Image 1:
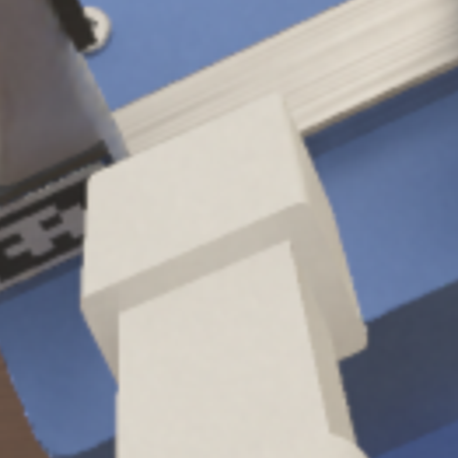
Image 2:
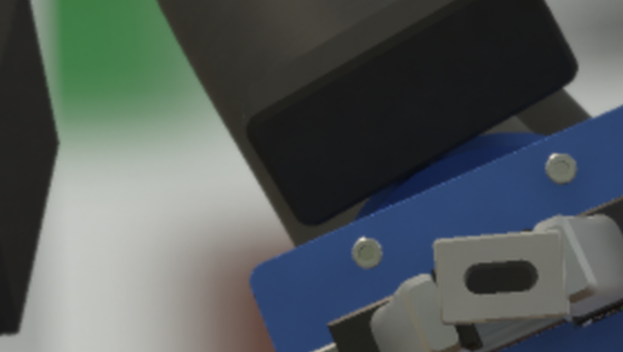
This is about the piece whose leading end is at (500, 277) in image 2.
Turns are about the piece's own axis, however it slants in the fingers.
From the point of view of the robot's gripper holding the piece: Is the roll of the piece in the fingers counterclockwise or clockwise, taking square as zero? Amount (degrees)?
Counterclockwise, 19°
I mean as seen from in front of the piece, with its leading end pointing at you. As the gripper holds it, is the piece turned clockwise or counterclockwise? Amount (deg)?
Clockwise, 19°
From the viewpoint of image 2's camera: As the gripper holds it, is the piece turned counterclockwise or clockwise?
Clockwise
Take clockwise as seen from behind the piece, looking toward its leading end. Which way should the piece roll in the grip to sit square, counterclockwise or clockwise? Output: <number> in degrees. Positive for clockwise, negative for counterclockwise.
19
